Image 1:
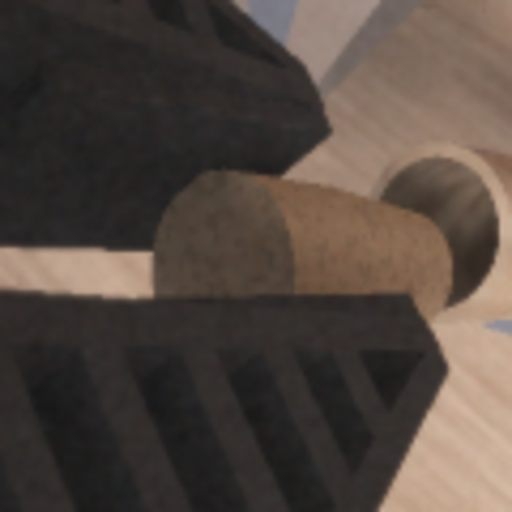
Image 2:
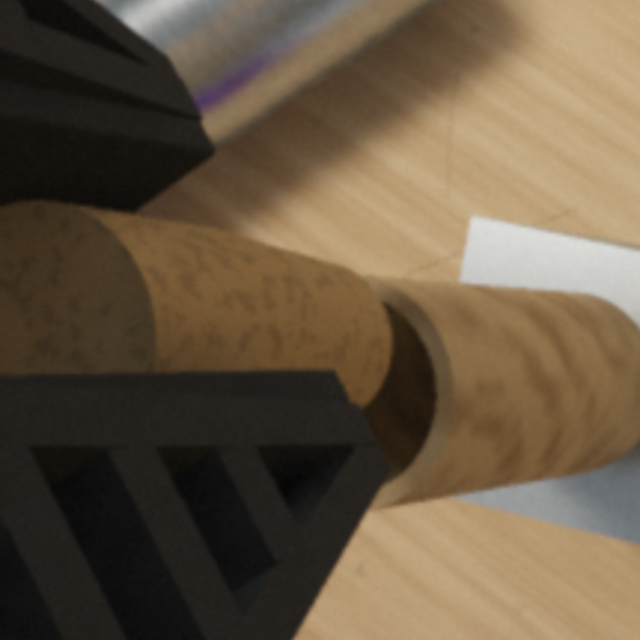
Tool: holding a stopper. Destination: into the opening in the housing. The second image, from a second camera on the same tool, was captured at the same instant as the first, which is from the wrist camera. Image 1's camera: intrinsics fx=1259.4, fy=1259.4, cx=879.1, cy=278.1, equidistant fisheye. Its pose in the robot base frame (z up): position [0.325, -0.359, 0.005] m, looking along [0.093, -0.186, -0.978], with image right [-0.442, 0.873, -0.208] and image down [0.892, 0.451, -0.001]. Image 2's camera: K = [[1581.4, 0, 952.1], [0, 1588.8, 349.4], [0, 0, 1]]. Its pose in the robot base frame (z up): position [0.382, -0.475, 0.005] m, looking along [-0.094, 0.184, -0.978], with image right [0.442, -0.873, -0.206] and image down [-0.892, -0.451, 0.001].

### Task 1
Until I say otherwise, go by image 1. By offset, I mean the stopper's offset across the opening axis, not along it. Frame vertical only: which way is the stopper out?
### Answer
Toward the bottom

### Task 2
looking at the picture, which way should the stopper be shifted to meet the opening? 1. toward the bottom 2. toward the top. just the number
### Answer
2

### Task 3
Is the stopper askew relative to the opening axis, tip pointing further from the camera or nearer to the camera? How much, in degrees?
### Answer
0°
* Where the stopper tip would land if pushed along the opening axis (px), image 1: (426, 271)
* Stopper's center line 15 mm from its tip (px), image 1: (300, 270)
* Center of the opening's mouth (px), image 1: (433, 233)
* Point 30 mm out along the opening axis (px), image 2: (11, 409)
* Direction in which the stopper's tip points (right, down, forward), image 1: [0.21, 0.00, 0.98]
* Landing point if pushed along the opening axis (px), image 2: (355, 343)
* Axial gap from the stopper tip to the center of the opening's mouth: 0.4 cm
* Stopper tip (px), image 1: (401, 271)
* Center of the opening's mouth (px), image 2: (345, 393)
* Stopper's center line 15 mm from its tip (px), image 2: (165, 341)
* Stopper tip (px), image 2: (318, 342)
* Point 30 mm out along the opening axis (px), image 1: (220, 220)

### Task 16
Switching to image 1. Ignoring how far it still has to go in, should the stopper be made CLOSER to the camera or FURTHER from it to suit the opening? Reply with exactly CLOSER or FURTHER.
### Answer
CLOSER

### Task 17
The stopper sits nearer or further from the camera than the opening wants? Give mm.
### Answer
Further, 1 mm.

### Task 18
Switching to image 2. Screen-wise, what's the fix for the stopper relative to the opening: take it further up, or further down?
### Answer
Take it further down on the screen.
